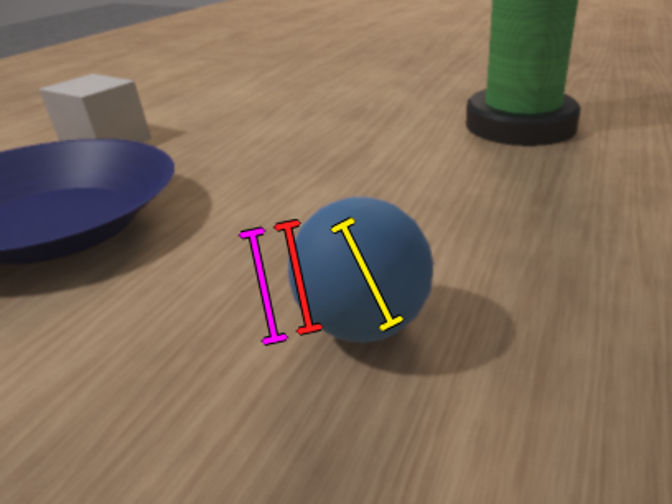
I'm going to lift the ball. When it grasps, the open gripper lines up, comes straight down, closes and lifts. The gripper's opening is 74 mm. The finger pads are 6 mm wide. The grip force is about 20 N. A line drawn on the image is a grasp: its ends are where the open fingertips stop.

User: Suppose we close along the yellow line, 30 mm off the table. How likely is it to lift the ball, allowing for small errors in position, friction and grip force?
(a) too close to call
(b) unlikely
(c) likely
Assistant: c
